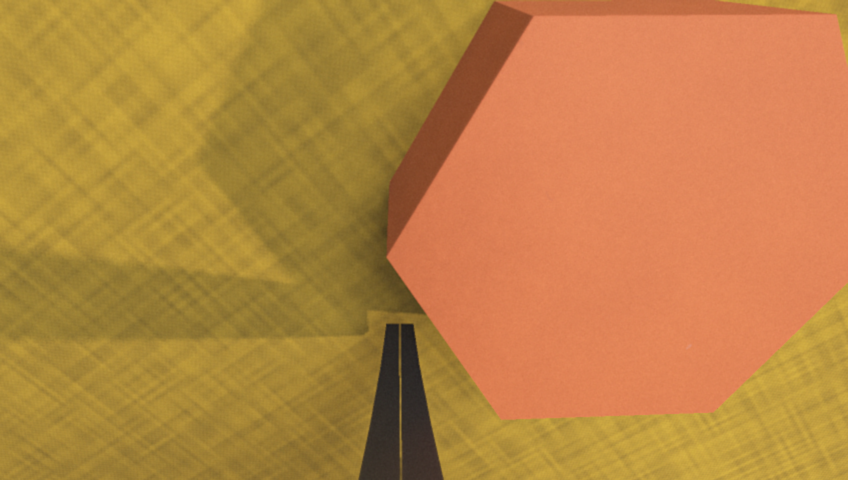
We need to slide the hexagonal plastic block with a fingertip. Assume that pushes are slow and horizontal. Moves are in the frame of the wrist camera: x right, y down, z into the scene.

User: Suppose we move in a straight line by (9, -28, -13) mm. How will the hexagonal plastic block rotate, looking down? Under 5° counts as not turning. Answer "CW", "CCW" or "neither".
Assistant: CW

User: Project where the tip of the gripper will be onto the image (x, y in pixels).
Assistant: (447, 200)

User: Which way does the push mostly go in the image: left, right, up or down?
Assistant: up

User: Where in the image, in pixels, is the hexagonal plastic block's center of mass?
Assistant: (605, 210)
